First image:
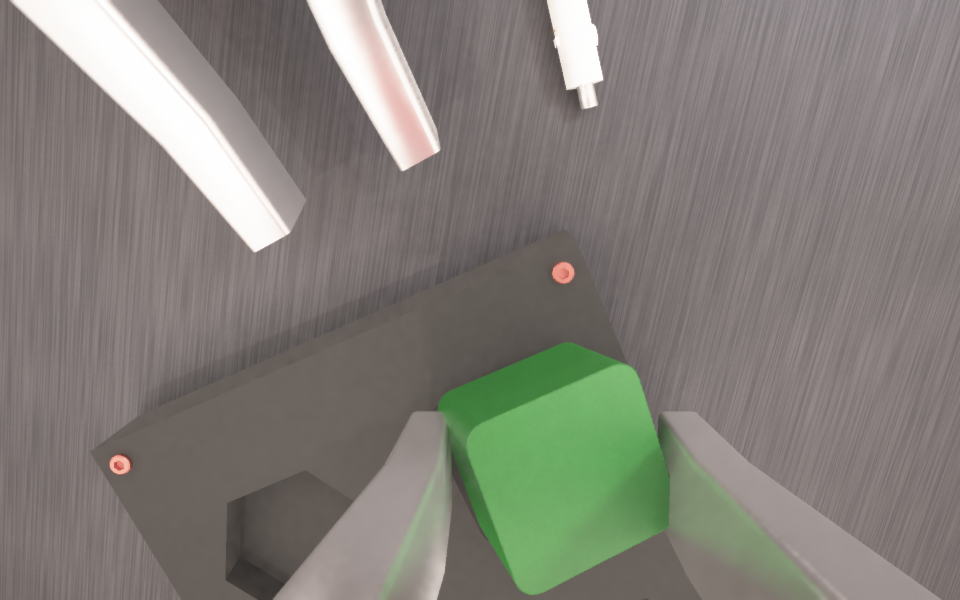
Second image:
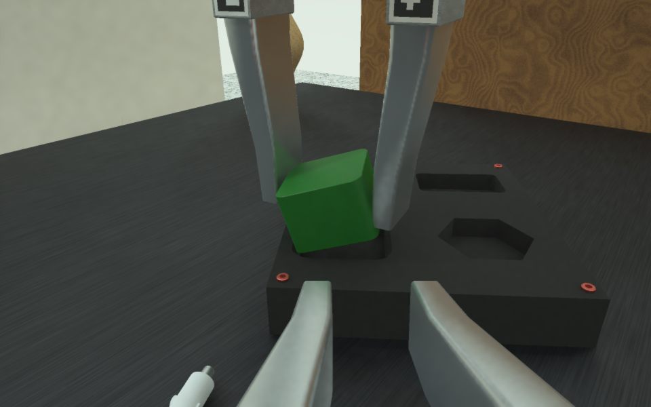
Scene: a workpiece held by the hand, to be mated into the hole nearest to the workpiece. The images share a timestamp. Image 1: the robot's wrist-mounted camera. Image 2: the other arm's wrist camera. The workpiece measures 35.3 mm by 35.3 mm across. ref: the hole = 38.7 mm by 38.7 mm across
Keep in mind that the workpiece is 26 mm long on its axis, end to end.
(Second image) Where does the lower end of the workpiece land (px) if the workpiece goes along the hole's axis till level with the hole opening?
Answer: [341, 241]

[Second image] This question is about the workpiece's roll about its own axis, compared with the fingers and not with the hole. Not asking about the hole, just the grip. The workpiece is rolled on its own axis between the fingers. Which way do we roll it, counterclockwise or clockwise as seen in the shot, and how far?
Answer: Clockwise, 20°

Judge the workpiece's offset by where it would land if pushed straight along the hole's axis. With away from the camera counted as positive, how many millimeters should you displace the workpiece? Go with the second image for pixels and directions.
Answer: 7.1 mm

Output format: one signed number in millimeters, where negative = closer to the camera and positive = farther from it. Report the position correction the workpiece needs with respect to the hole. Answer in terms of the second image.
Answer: 7.1

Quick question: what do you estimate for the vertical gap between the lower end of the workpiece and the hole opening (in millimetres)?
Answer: 7.7 mm

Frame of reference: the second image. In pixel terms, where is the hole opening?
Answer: [342, 233]

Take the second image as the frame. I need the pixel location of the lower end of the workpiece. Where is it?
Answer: [341, 225]

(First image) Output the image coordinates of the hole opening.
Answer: [539, 451]

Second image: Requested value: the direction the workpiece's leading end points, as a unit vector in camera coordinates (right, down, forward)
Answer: [0.30, 0.87, 0.39]

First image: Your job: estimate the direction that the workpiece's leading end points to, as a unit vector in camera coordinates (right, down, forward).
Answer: [-0.27, -0.10, 0.96]

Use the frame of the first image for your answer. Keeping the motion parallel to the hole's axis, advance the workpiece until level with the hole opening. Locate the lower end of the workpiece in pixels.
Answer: [529, 424]

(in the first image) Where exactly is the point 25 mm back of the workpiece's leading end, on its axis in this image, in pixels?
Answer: [576, 477]

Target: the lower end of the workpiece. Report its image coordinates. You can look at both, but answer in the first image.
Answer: [531, 438]

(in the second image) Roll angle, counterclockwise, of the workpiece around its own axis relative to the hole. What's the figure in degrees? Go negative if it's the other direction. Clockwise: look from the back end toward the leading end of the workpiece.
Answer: -5

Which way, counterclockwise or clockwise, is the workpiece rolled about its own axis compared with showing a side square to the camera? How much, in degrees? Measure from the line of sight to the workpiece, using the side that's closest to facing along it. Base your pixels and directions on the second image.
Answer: clockwise, 16 degrees

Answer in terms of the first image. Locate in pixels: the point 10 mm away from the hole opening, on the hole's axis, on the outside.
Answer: [542, 471]

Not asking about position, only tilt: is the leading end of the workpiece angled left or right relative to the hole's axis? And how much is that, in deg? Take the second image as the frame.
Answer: right, 17 degrees

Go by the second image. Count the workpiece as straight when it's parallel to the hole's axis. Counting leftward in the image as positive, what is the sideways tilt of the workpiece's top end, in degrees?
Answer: 17°
